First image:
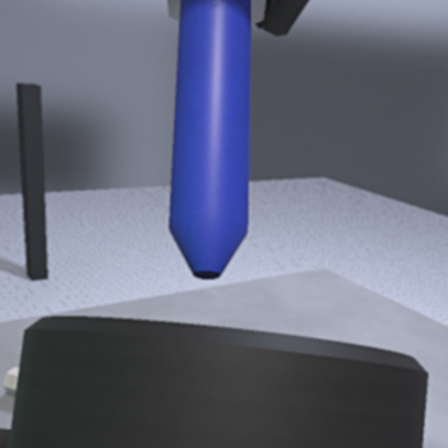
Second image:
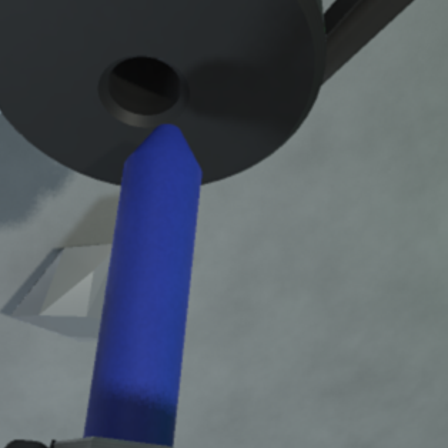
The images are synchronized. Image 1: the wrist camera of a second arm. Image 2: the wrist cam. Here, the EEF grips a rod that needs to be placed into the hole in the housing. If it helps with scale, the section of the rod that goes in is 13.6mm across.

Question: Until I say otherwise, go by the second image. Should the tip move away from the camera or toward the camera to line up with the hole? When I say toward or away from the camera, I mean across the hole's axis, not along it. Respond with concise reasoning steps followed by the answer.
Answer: The second image: tip at (167, 131), hole at (143, 93)
The first image: tip at (206, 275), hole at (221, 342)
Let g be the gap along the axis, d the offset away from the second image's camera, and s the offset to the right in the second image
s ≈ 5.1 mm
In the second image it looks 6.0 mm out along the axis: 0.66 g + 0.75 d - 0.02 s = 6.0
In the first image it looks 10.8 mm out along the axis: 1.0 g - 0.05 d + 0.03 s = 10.8
Solving: g = 10.6 mm, d = -1.2 mm
Answer: away

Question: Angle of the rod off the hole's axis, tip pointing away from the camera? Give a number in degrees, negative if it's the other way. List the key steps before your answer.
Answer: Tip at (167, 131)
50 mm back along its center line: (132, 409)
If it were straight, that would be at (147, 389)
The difference has a component of 28.0 px away from the camera
At about 2.77 px/mm, that's 28.0 / 2.77 = 10.1 mm
Its rear end leans asin(10.1 / 50) = 12° that way, so its tip points toward the camera
Answer: -12

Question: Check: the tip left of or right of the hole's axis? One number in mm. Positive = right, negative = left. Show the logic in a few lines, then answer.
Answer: Tip at (167, 131), hole at (143, 93)
Gap along the axis ≈ 10.6 mm
Pushed straight in, it lands at (171, 91)
Its miss has a component of 27.1 px right
Scale that way ≈ 5.36 px/mm
Offset = 27.1 / 5.36 = 5.1 mm
Answer: 5.1

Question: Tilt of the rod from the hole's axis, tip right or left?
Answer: right
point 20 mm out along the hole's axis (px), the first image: (234, 227)
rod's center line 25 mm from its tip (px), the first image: (211, 142)
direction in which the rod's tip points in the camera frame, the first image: [-0.02, 0.96, -0.27]
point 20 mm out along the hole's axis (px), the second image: (134, 172)
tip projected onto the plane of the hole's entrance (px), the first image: (199, 338)

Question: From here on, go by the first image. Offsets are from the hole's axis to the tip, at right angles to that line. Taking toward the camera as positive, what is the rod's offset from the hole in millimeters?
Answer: 3.6 mm
